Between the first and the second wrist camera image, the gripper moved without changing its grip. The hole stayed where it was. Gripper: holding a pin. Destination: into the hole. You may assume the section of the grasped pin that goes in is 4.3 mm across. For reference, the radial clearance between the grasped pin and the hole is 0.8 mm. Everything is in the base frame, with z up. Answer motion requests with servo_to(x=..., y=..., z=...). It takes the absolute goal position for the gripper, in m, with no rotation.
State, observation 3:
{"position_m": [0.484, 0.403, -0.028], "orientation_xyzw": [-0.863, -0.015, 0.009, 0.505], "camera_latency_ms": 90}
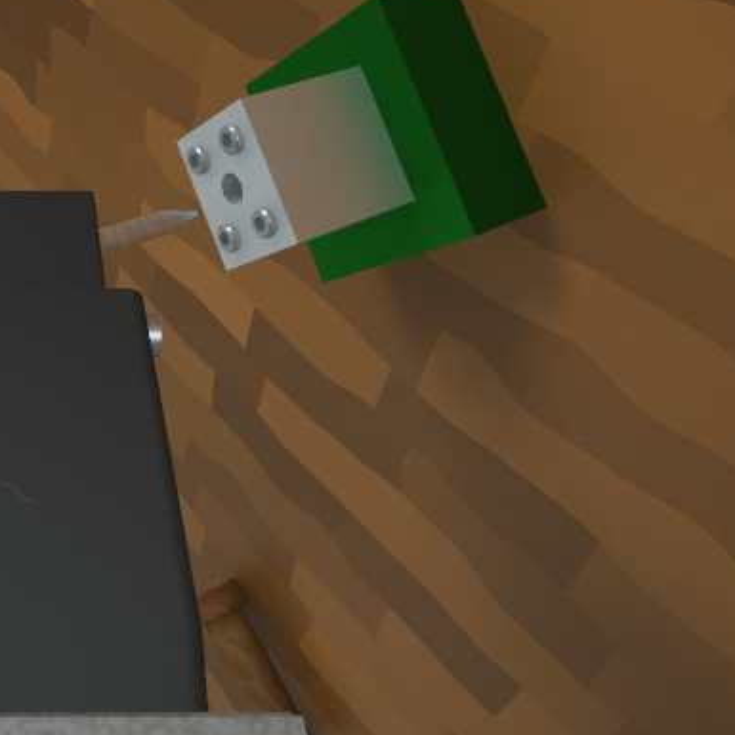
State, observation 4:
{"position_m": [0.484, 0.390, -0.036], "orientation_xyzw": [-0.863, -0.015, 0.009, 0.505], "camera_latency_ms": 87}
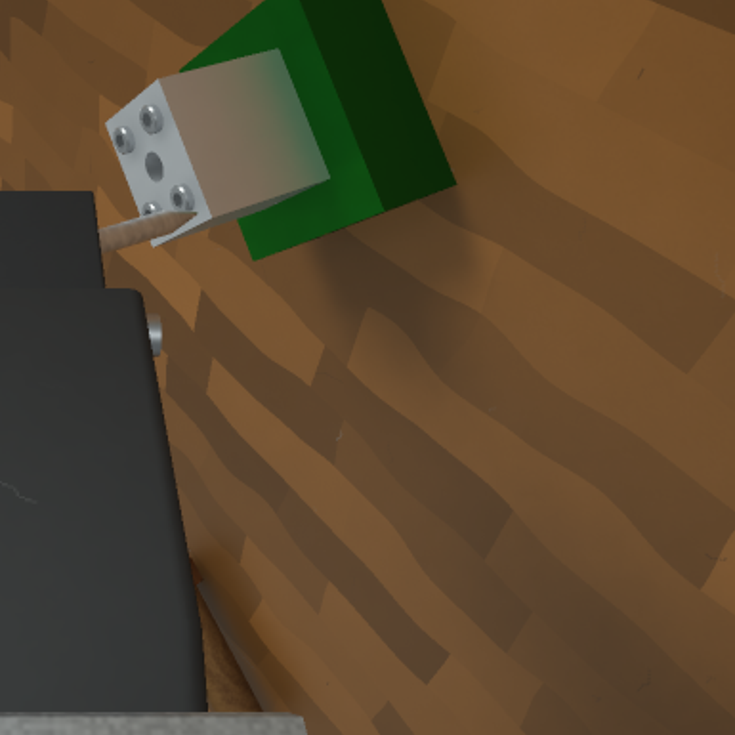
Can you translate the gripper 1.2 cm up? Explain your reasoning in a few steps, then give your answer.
Now at [0.484, 0.390, -0.036]
Move by [0.000, 0.000, 0.012]
x: 0.484 + 0.000 = 0.484
y: 0.390 + 0.000 = 0.390
z: -0.036 + 0.012 = -0.024
So: servo_to(x=0.484, y=0.390, z=-0.024)
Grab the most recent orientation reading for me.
[-0.863, -0.015, 0.009, 0.505]
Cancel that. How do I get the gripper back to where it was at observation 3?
servo_to(x=0.484, y=0.403, z=-0.028)
